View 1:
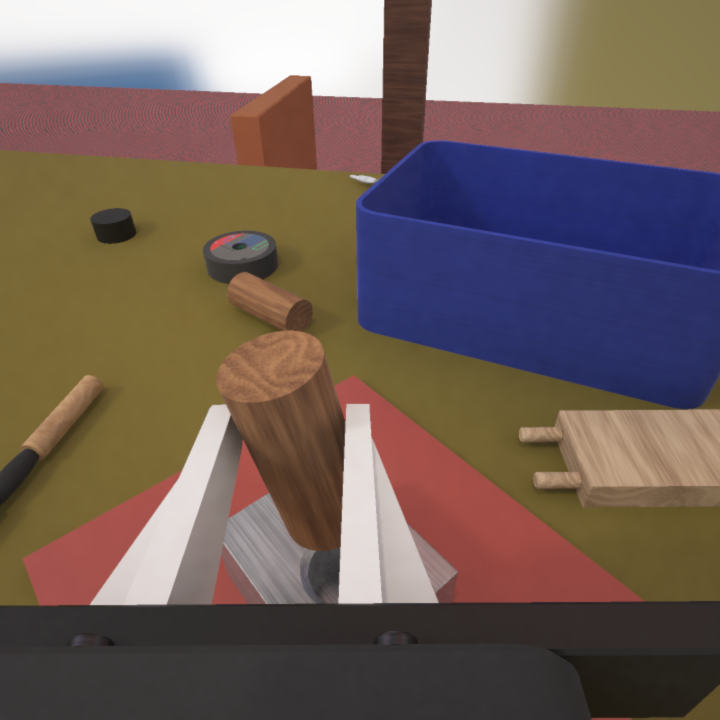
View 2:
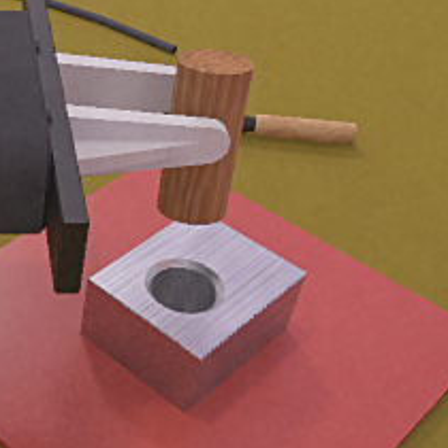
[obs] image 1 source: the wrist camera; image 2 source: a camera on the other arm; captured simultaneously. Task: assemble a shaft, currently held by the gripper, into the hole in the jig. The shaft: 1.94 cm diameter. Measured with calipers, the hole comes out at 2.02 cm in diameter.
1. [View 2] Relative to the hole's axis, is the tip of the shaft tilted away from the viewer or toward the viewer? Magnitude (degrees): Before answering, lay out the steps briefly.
If it were straight, the shaft would be seen about 52° from end-on
It's seen about 62° from end-on
Its tail end leans 62 - 52 = 10° away from the viewer, so its tip points toward the viewer
Answer: 10° toward
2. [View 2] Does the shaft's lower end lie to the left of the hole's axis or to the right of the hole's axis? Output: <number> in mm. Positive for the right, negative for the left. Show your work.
Tip at x=190, y=208, hole at x=184, y=285
Gap along the axis ≈ 27.5 mm
Pushed straight in, it lands at x=174, y=277
Its miss has a component of 11.2 px to the left
Scale that way ≈ 3.38 px/mm
Offset = 11.2 / 3.38 = 3.3 mm
Answer: -3.3
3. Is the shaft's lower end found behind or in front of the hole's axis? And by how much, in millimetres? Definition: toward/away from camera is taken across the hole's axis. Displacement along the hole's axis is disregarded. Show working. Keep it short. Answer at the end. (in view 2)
View 2: tip at x=190, y=208, hole at x=184, y=285
View 1: tip at x=327, y=511, hole at x=345, y=566
Let g be the gap along the axis, d the offset away from view 2's camera, and s the offset to the right in view 2
s ≈ -3.3 mm
In view 2 it looks 21.7 mm out along the axis: 0.74 g + 0.68 d + 0.01 s = 21.7
In view 1 it looks -3.5 mm across the axis (right is positive): -0.91 d + 0.41 s = -3.5
Solving: g = 27.2 mm, d = 2.4 mm
Answer: 2.4 mm behind
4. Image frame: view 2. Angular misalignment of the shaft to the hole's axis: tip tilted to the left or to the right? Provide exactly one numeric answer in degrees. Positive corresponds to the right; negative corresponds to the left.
3
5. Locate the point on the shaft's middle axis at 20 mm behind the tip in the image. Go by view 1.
x=305, y=453
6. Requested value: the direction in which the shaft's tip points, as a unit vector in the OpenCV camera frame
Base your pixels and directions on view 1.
[0.19, 0.77, 0.61]
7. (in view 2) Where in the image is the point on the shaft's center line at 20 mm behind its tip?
x=201, y=144
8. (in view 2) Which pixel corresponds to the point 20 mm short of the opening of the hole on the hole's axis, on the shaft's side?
x=196, y=235
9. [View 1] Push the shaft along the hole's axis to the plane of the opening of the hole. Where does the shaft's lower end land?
x=332, y=574
